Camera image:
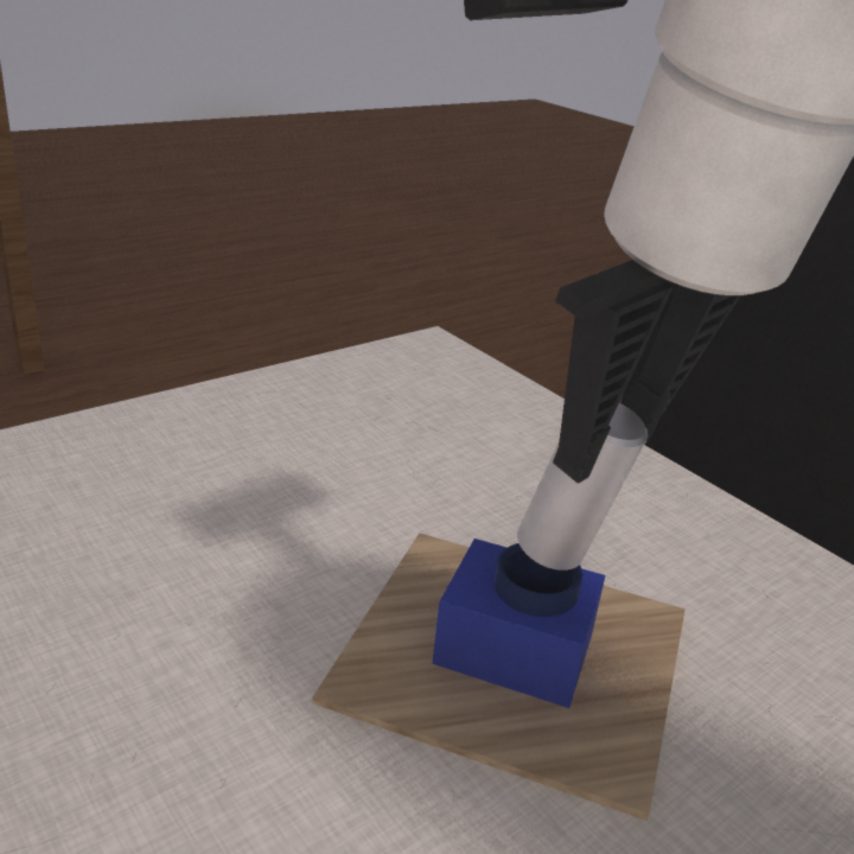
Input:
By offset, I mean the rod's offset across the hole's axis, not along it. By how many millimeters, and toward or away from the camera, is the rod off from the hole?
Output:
3.6 mm away from the camera.

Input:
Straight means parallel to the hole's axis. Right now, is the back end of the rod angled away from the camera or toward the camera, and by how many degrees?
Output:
Toward the camera, 4 degrees

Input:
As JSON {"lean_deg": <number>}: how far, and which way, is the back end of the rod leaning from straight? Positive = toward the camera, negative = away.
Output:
{"lean_deg": 4}

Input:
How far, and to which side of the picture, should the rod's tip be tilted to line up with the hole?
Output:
12° to the right

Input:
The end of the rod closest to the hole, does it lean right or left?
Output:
It leans left.

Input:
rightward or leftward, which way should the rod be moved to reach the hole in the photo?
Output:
leftward
